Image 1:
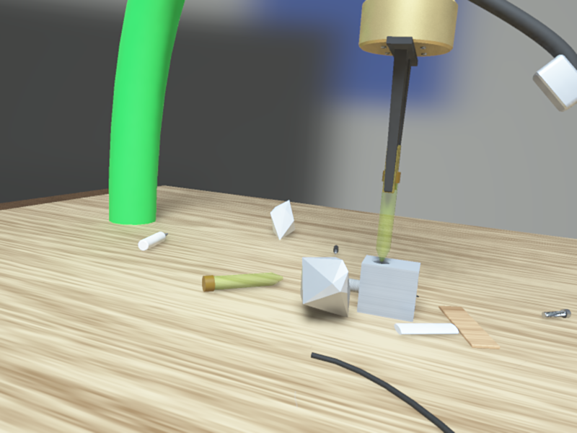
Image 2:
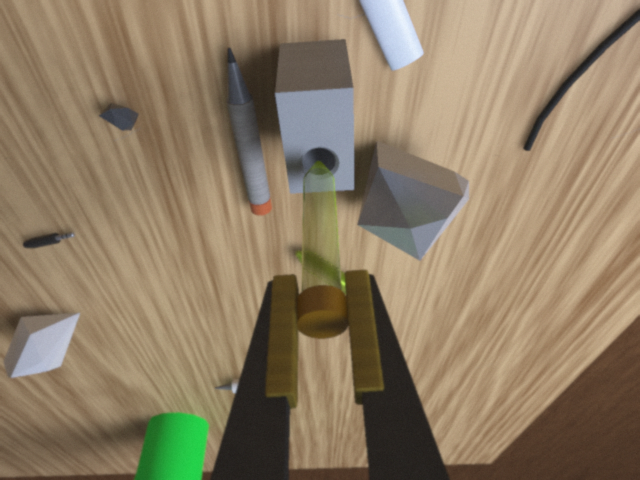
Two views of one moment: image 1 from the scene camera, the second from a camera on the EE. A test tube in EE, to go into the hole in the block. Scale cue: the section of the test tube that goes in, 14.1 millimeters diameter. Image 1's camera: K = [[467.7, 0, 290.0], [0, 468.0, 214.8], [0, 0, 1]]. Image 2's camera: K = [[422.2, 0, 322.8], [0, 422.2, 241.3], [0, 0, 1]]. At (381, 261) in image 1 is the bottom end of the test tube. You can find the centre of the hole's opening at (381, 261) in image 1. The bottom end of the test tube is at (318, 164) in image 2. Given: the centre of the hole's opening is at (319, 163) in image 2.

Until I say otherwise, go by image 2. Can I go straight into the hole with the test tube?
Yes. It's lined up and straight, so push it straight in.
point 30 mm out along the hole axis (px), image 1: (384, 231)
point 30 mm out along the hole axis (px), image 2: (320, 206)
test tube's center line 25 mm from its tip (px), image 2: (319, 198)
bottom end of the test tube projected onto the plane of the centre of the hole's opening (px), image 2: (318, 163)
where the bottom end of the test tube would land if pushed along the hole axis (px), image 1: (381, 261)
